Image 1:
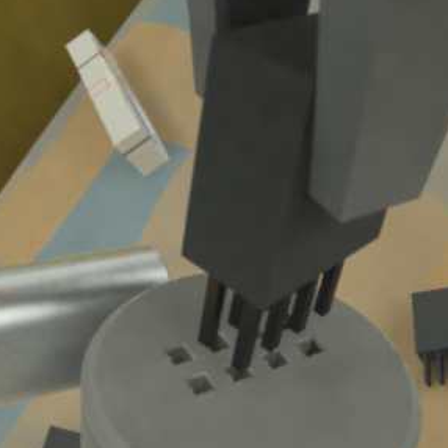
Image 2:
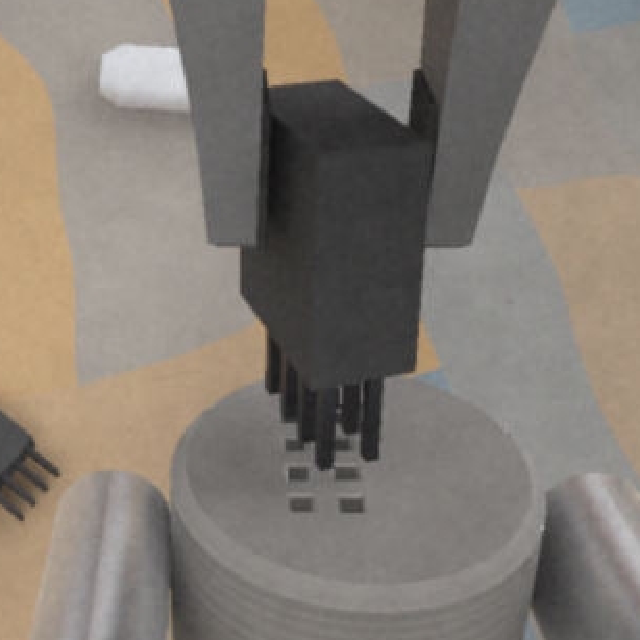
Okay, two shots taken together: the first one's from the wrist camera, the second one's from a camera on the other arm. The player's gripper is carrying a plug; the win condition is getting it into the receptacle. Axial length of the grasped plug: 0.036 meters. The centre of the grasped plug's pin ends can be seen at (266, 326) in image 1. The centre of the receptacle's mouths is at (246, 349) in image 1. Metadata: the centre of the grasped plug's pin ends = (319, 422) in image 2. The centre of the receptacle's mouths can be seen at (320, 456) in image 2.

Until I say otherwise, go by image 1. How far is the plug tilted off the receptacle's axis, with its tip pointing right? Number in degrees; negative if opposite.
-0.9

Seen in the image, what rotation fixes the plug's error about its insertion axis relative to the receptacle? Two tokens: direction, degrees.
clockwise 17.1

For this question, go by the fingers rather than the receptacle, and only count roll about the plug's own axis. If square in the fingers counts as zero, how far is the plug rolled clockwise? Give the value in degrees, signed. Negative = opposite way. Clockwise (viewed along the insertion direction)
-17.1

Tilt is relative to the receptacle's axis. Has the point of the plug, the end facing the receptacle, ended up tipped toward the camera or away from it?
Toward the camera

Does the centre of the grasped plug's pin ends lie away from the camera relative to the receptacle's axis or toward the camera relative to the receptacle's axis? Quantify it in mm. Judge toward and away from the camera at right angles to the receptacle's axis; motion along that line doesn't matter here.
1.6 mm away

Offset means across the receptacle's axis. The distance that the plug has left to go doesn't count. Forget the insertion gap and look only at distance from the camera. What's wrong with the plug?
Too far from the camera.

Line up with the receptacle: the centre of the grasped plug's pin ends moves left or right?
left

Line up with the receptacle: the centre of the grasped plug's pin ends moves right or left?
left
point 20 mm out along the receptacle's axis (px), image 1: (274, 209)
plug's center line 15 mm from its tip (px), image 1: (292, 218)
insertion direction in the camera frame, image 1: [-0.08, 0.76, 0.64]
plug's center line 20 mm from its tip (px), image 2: (324, 258)
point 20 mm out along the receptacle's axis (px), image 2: (330, 297)
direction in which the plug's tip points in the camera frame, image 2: [0.01, 0.91, 0.41]
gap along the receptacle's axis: 2.9 mm
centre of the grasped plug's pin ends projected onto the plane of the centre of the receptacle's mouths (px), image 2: (317, 443)
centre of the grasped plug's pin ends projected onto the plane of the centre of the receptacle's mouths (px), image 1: (262, 344)

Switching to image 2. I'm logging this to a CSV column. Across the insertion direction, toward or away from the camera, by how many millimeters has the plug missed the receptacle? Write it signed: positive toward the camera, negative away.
-2.3

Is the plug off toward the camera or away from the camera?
away from the camera
